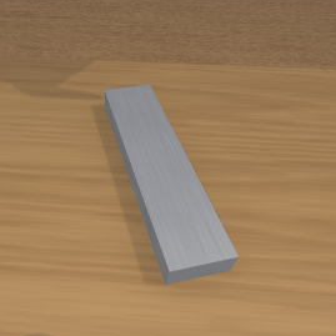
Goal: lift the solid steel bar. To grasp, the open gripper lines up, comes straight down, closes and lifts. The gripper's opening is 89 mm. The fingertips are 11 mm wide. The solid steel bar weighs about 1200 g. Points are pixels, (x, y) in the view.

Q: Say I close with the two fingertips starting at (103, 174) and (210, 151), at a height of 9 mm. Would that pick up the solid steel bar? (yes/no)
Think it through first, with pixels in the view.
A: Way in: clear.
The fingers overlap it by 10 mm from their tips.
Width at the pads: 43 mm
Once gripped, the pads press on it head-on.
Weight: about 1200 g
Center of mass: (156, 164), 2 mm horizontally from the middle of where it's gripped
The pads can hold that.
Answer: yes
